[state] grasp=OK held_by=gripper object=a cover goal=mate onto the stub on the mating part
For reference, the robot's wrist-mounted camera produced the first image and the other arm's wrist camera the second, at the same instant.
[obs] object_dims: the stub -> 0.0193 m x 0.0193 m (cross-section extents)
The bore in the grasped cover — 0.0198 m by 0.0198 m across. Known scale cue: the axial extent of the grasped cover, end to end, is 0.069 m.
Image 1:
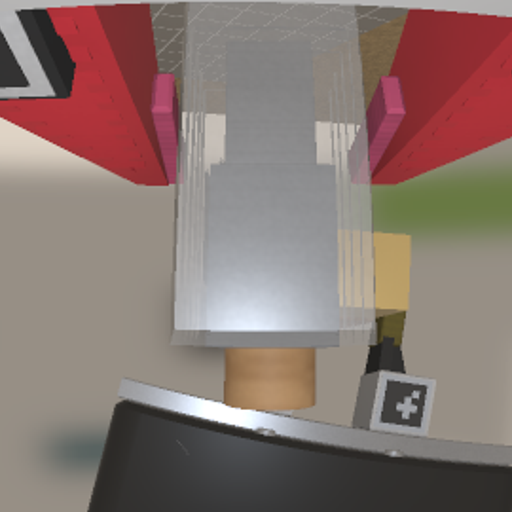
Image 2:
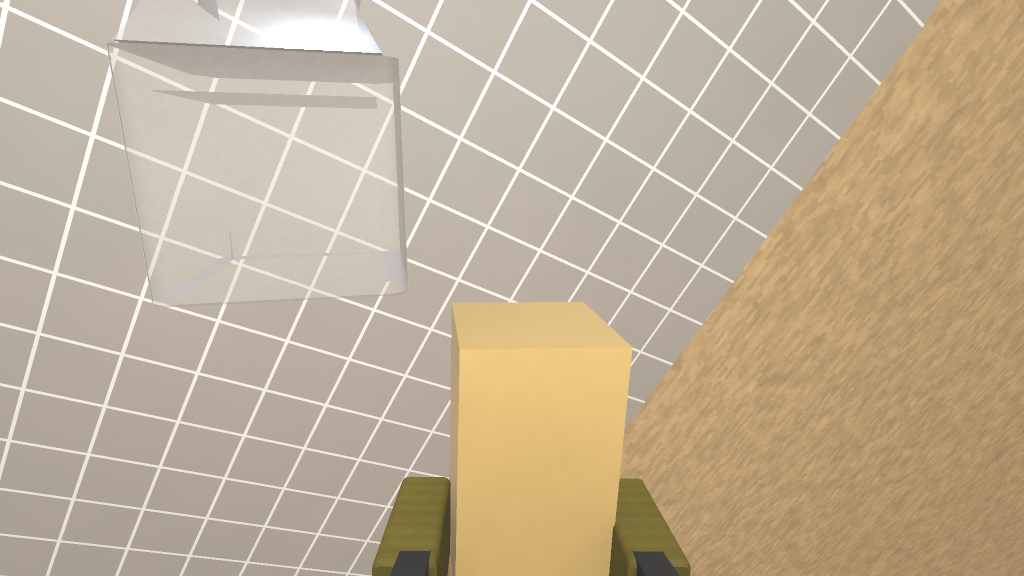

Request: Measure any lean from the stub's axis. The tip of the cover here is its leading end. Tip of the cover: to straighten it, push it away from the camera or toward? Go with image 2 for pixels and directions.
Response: Toward
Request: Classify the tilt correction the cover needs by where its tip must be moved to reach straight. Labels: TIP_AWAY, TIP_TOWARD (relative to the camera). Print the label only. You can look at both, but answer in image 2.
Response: TIP_TOWARD
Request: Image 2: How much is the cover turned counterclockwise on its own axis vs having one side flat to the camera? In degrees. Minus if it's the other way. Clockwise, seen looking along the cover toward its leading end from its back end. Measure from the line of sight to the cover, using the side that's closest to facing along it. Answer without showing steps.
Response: -9
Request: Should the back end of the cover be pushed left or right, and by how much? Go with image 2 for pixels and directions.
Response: Right, 2°
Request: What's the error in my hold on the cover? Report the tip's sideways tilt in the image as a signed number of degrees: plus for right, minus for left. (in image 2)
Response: 2°
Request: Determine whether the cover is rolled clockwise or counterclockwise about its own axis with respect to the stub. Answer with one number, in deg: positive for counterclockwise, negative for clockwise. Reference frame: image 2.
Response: +5
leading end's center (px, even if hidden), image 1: (264, 244)
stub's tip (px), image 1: (373, 269)
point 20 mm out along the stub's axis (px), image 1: (396, 256)
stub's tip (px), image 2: (531, 322)
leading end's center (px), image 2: (301, 273)
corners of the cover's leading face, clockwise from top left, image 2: (145, 309), (219, 256), (400, 250), (409, 295)
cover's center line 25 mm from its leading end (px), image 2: (280, 49)
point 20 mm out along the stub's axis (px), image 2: (540, 159)
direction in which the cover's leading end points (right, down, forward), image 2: [-0.01, 0.96, 0.27]
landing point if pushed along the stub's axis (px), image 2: (303, 316)
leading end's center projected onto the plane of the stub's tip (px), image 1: (262, 248)
